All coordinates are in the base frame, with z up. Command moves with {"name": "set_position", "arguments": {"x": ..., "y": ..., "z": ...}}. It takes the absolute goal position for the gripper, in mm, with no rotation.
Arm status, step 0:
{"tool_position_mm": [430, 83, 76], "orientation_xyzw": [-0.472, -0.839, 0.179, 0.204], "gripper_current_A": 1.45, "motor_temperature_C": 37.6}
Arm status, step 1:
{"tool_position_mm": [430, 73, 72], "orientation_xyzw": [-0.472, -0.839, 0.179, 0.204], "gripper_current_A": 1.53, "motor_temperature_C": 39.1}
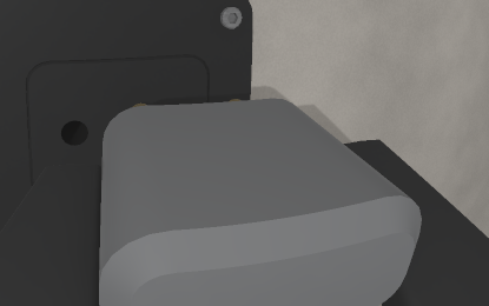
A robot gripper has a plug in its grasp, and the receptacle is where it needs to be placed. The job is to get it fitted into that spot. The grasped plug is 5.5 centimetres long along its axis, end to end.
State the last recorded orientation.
[-0.472, -0.839, 0.179, 0.204]
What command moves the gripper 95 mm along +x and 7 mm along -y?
{"name": "set_position", "arguments": {"x": 525, "y": 66, "z": 72}}
